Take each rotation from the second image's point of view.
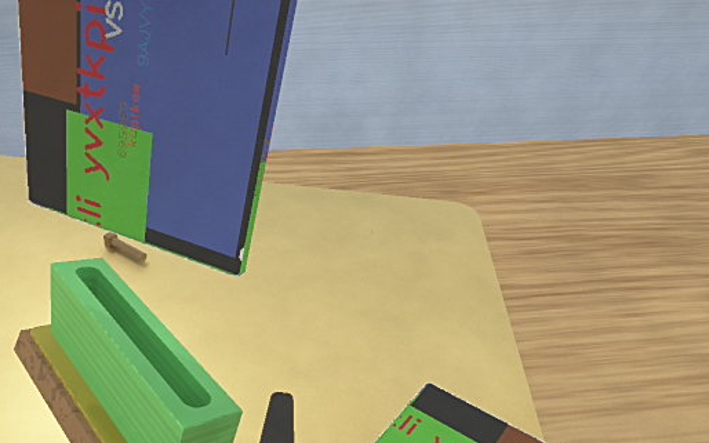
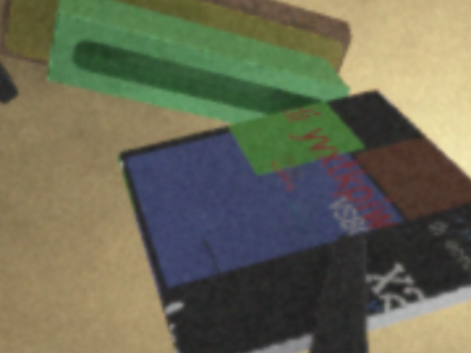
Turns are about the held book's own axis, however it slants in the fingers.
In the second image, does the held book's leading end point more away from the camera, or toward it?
away
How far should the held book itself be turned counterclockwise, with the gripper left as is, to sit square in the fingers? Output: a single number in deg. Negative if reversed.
-7
